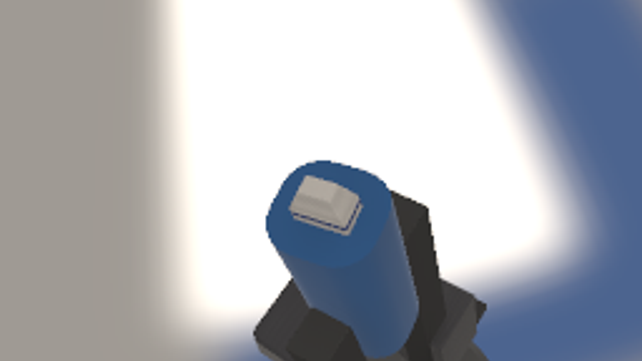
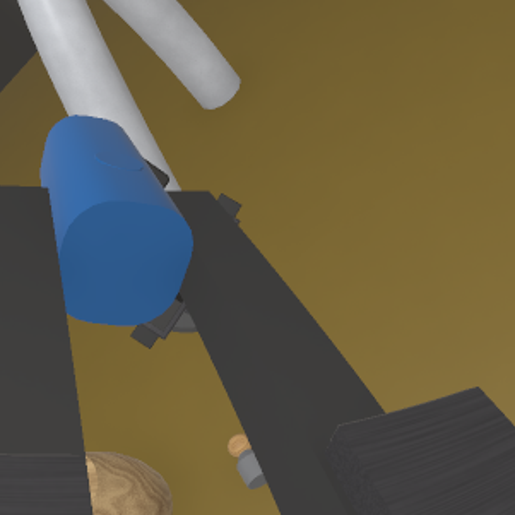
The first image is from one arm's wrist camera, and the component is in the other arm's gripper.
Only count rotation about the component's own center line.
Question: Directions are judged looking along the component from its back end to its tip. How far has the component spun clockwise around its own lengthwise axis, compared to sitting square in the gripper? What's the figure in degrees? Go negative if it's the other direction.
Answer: 8
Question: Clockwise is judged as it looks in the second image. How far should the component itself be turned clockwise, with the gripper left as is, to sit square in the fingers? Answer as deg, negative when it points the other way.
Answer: -8
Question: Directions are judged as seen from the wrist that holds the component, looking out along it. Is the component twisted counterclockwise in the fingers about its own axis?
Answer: No
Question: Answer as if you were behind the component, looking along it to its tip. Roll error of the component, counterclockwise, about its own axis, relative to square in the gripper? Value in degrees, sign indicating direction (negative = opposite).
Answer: -8
